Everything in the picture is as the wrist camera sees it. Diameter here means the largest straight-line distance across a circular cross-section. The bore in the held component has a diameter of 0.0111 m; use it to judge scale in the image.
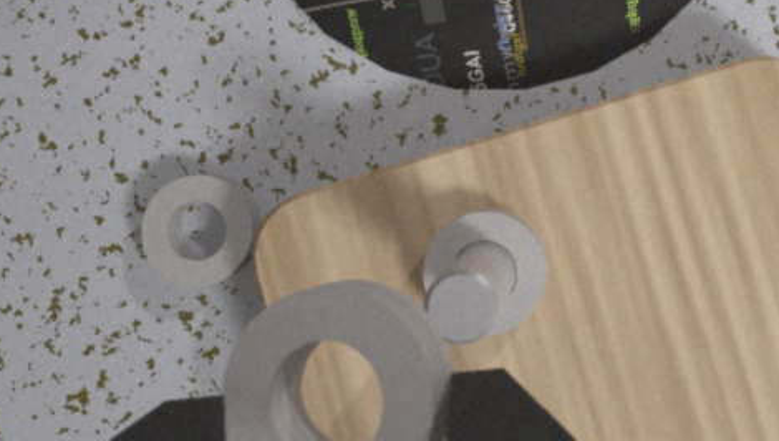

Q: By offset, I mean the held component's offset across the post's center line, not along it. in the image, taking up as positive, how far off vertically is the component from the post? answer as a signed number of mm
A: +1.4 mm
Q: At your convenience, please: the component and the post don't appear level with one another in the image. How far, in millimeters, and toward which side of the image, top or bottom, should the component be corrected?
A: Toward the bottom, 1.4 mm
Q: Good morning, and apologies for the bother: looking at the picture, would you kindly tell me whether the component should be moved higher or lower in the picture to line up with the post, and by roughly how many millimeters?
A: Lower, by 1.4 mm
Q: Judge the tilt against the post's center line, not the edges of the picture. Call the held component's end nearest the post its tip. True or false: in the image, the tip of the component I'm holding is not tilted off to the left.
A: True
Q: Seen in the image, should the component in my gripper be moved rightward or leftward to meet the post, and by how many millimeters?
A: Rightward, 3.9 mm
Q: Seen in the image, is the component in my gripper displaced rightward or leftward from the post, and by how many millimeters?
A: Leftward, 3.9 mm
